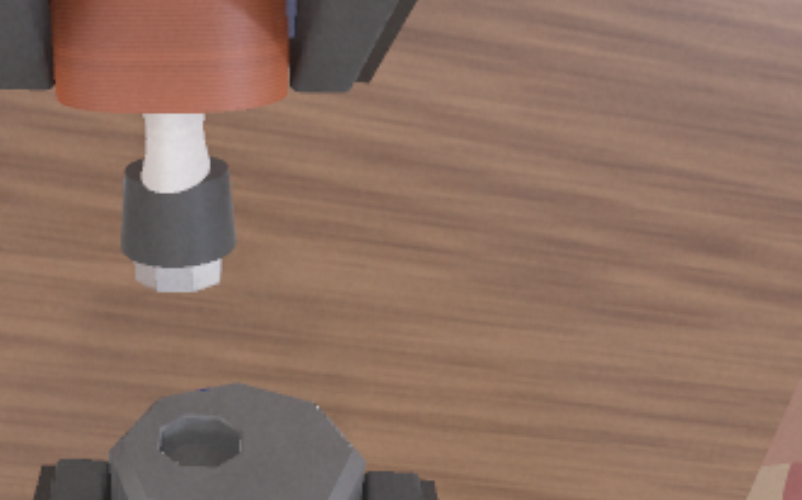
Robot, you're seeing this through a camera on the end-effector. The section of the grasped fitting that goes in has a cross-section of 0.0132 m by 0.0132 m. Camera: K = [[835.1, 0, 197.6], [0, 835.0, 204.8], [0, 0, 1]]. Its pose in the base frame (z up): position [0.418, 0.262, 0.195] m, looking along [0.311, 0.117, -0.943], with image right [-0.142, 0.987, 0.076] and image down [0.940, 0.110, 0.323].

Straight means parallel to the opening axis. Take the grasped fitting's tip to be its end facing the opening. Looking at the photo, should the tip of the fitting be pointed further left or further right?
It should be pointed further left.

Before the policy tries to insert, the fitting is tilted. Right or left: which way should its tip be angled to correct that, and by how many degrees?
Left, 2 degrees

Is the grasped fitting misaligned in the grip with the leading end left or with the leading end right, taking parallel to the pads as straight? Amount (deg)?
Right, 2 degrees

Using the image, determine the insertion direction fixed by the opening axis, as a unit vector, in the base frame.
[0.99, 0.14, -0.02]

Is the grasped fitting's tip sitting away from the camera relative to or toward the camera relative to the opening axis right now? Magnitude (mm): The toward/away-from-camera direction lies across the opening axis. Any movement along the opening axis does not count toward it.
Away, 0.3 mm

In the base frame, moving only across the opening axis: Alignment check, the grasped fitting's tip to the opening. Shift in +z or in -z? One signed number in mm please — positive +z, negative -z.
0.5

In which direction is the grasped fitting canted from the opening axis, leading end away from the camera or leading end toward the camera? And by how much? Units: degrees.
Toward, 3 degrees

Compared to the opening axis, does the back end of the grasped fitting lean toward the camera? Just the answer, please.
No

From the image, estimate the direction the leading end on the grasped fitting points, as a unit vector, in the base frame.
[0.99, 0.16, 0.02]

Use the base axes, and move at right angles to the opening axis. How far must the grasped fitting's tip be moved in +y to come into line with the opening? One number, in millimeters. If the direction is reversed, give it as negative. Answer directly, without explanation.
3.5

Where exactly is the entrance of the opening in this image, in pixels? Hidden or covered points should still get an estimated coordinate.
(200, 439)

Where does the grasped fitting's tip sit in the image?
(179, 276)

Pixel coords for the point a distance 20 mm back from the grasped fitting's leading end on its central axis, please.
(176, 152)

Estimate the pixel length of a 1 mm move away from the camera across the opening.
3.6

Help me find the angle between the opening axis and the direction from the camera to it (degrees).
54 degrees

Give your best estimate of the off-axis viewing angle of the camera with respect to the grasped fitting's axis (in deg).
67 degrees

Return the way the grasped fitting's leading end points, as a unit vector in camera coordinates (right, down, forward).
[0.02, 0.95, 0.31]

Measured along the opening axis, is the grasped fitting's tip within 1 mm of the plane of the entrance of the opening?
No

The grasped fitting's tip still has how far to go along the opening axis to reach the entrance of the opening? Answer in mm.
30.4 mm

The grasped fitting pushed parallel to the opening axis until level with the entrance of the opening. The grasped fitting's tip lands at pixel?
(179, 438)
